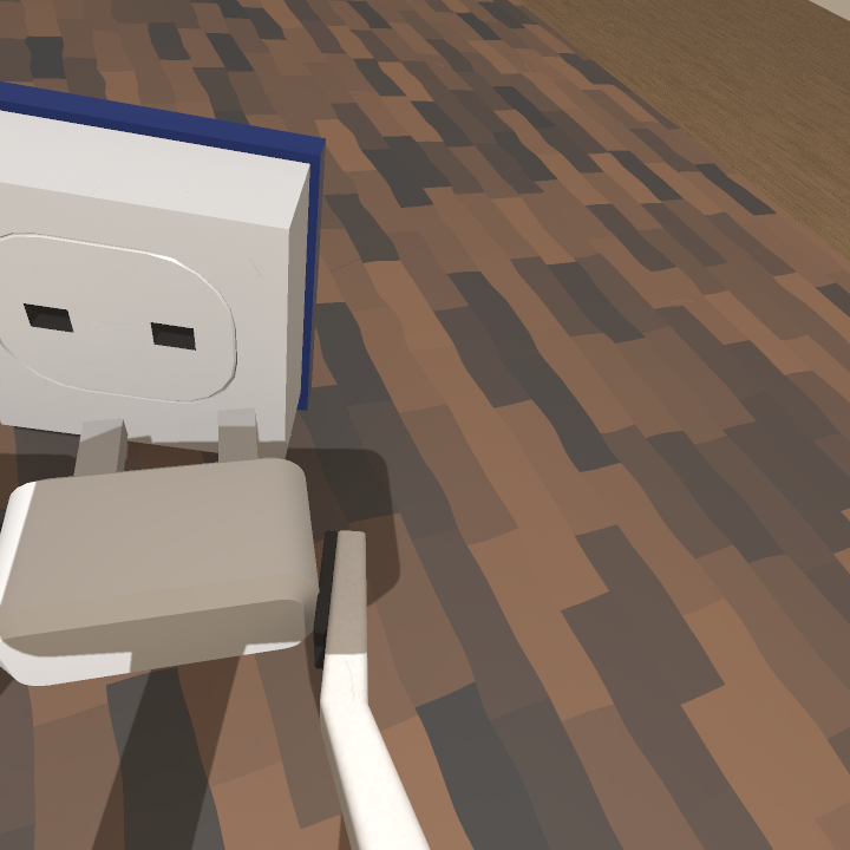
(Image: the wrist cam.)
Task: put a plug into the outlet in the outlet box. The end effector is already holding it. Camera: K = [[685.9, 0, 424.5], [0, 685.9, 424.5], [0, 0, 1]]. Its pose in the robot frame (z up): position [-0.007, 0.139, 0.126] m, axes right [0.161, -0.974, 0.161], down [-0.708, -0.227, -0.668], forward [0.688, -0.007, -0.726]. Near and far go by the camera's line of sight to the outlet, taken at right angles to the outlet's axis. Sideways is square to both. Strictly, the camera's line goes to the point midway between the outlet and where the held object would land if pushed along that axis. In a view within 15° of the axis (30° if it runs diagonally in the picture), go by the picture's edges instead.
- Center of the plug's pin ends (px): (173, 420)
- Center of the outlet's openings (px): (111, 327)
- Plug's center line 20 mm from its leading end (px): (168, 510)
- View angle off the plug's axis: 45°
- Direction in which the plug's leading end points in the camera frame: [-0.21, -0.71, 0.68]
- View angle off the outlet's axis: 46°
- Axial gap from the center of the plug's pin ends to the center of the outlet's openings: 0.0143 m
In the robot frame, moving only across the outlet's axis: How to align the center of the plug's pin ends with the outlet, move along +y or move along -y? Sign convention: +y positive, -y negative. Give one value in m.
0.0142
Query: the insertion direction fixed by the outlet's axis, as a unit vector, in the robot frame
[0.99, 0.12, 0.00]
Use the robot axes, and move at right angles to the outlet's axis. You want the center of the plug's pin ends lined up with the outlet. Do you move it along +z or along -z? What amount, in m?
0.0067 m +z
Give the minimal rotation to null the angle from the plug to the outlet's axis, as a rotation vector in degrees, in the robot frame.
[0, -3, -14]
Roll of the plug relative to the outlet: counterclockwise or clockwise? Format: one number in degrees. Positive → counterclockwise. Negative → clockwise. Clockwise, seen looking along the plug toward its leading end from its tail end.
4
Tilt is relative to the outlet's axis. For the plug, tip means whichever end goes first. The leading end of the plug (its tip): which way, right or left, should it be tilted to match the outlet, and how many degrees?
Right, 12°
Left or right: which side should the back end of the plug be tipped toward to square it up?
Left
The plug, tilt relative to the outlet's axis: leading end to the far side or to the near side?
Far side
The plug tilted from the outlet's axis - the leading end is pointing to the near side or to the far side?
Far side
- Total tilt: 14°
